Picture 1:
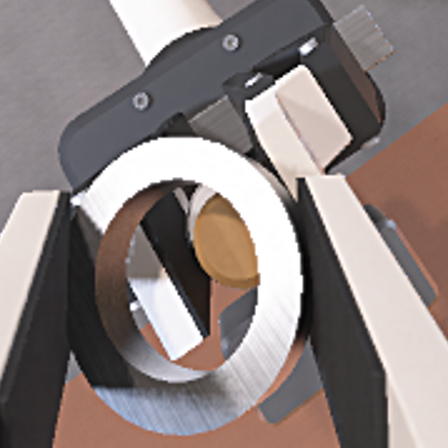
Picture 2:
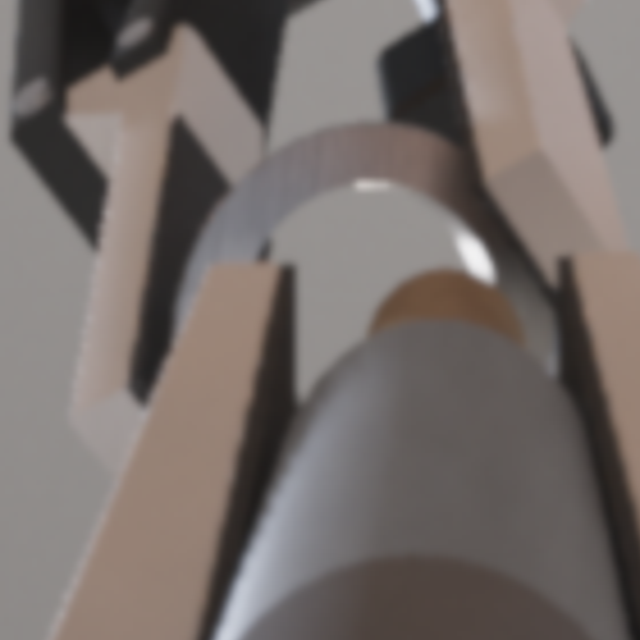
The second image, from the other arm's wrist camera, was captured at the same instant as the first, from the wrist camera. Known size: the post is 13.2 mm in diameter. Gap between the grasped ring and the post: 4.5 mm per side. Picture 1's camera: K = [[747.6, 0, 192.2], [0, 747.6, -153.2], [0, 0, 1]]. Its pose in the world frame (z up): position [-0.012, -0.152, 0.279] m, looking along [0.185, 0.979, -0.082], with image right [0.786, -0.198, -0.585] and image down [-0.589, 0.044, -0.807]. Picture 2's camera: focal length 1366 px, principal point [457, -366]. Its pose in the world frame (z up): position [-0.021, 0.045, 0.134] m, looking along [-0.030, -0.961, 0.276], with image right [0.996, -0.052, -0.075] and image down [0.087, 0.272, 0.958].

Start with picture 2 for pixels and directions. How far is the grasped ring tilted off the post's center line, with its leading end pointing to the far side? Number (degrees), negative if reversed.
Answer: -14
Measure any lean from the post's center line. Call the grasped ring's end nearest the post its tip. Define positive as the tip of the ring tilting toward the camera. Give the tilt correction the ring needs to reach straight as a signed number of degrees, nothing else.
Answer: -14
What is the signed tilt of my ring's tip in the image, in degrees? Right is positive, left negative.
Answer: 8°
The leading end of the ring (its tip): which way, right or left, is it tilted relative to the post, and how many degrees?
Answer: Right, 8°
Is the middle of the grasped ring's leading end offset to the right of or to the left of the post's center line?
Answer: left
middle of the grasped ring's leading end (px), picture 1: [200, 272]
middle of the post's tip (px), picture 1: [238, 237]
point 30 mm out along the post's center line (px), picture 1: [231, 259]
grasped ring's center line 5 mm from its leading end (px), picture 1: [187, 273]
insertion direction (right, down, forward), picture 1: [0.08, 0.40, 0.92]
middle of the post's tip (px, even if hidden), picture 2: [445, 350]
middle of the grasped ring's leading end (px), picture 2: [369, 324]
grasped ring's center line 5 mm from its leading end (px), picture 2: [363, 320]
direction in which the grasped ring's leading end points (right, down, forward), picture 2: [0.16, -0.38, -0.91]
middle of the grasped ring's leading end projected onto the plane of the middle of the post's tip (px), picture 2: [365, 342]
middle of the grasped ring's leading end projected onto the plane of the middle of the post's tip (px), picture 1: [202, 268]
